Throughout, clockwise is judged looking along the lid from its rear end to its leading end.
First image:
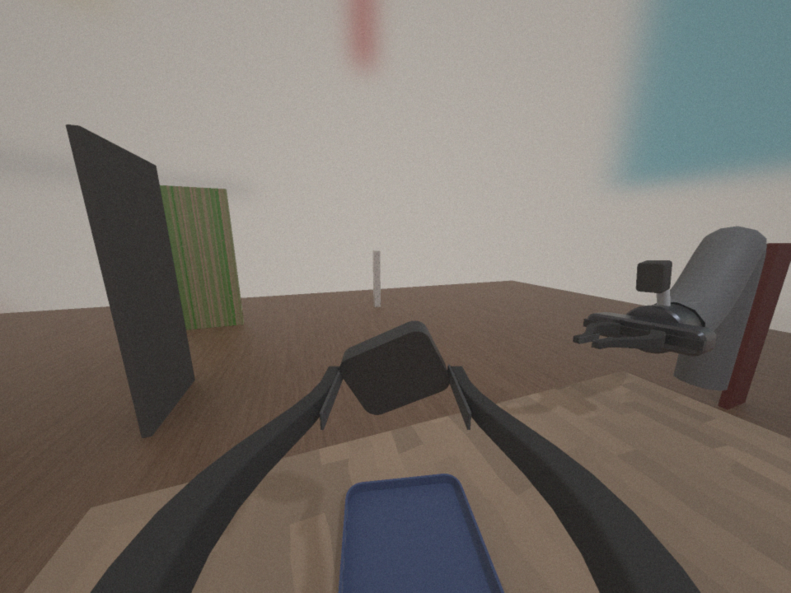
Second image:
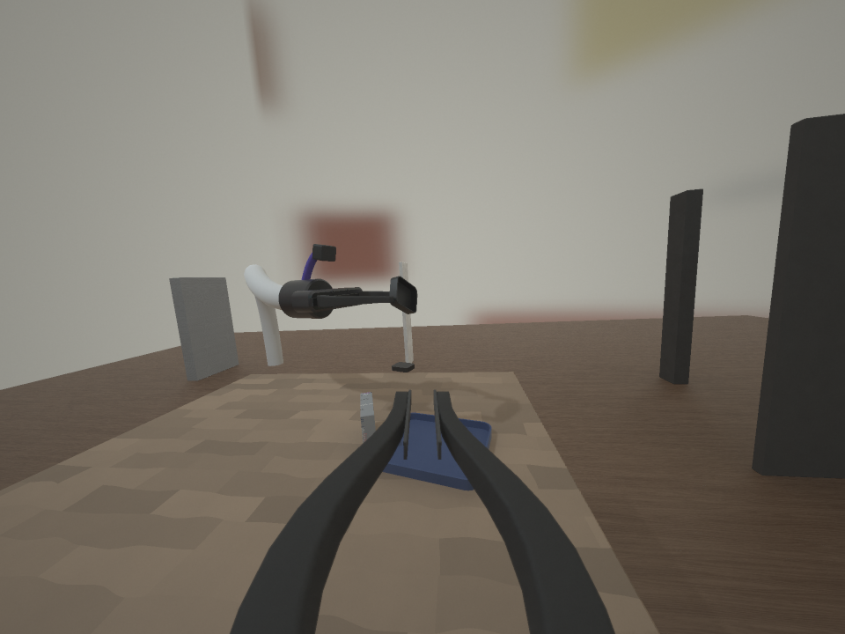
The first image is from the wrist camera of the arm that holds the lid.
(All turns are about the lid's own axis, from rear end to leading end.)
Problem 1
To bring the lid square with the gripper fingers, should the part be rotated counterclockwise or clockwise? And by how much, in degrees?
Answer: clockwise, 26°

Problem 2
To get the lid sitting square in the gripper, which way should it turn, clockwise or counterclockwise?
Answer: clockwise
